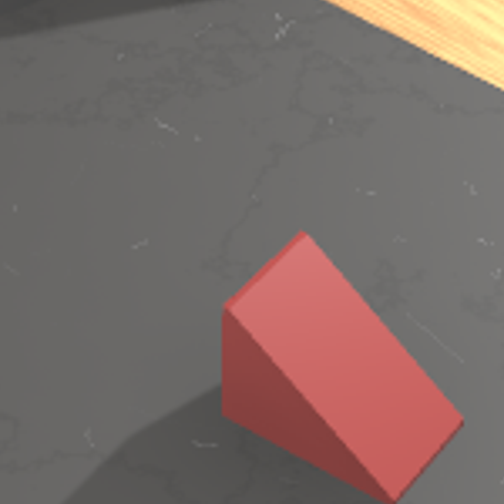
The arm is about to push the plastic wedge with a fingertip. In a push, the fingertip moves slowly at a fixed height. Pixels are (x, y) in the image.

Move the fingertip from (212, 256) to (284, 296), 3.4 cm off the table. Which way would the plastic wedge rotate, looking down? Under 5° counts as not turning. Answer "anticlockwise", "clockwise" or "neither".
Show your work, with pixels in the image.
In the image, it goes mostly right.
The center of mass is at (320, 371). Projected to the push's height, it's at (323, 320).
The push's line passes through the center of mass.
Pushing right, through the center of mass, slides it with almost no turn.
Answer: neither
